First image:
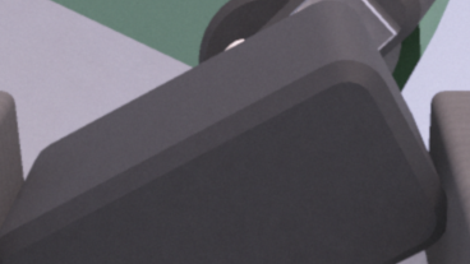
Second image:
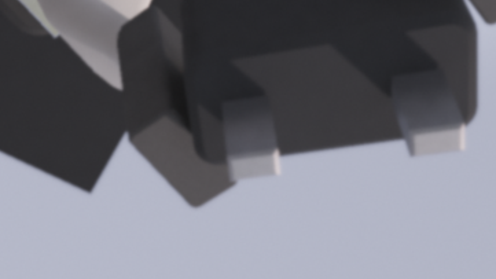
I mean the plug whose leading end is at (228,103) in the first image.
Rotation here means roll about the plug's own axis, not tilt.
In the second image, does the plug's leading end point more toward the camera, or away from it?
toward
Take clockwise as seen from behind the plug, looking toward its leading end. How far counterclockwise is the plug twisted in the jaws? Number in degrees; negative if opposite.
+28.4
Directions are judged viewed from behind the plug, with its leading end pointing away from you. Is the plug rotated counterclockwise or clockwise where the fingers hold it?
counterclockwise
